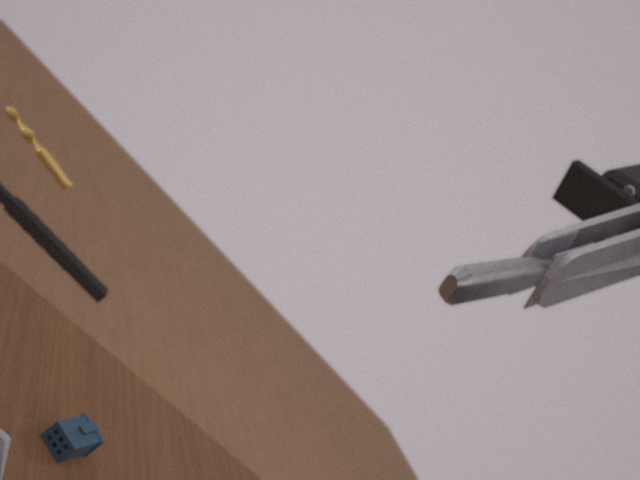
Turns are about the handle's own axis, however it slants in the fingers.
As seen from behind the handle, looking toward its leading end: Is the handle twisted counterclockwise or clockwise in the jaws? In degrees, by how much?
counterclockwise, 4.6°

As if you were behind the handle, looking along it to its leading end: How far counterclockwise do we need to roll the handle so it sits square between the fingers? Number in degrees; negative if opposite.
-4.6

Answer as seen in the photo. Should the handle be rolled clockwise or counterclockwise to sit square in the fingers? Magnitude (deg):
counterclockwise, 4.6°
